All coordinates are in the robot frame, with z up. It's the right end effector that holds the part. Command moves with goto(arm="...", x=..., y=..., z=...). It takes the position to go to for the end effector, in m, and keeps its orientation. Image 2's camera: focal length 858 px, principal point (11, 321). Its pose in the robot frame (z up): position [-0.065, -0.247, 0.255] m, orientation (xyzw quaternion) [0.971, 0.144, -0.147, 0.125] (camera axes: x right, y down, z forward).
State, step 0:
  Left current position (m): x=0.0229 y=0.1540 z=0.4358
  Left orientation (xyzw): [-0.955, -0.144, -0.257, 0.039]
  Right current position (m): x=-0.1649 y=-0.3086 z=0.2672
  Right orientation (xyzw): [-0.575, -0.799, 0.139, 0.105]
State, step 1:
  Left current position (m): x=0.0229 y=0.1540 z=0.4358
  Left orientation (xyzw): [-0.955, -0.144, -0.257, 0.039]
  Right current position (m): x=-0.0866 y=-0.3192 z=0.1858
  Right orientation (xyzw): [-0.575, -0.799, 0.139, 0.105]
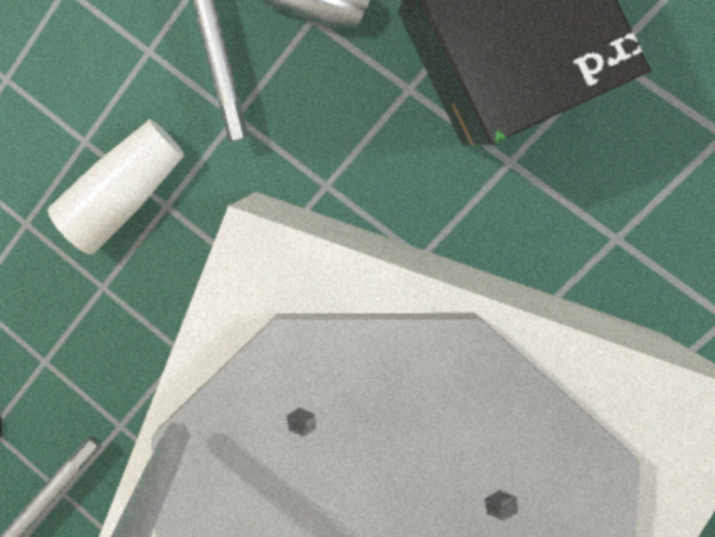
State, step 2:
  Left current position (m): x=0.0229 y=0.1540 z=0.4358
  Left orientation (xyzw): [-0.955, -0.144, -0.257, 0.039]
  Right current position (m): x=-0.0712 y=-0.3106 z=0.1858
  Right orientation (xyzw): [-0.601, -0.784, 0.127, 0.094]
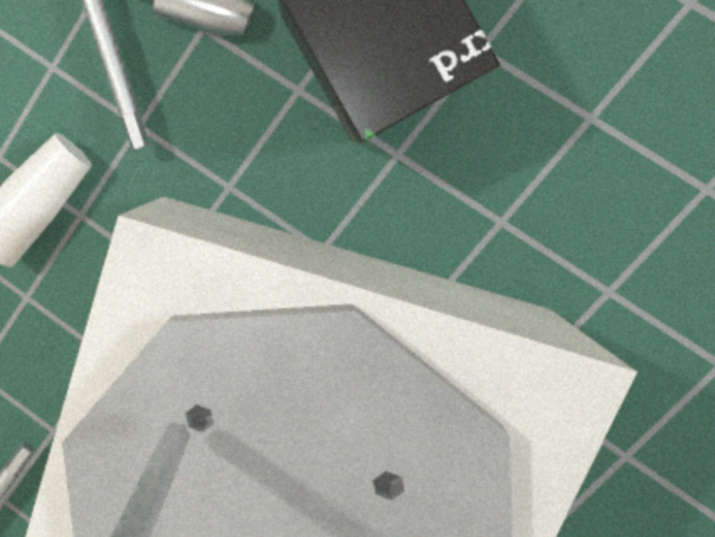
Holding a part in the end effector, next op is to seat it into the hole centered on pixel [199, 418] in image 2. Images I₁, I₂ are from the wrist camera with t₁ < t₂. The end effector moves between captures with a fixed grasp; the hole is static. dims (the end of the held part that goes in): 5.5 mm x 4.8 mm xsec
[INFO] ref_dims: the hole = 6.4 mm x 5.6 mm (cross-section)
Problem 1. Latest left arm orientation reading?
[-0.955, -0.144, -0.257, 0.039]

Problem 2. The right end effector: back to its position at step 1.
goto(arm="right", x=-0.0866, y=-0.3192, z=0.1858)
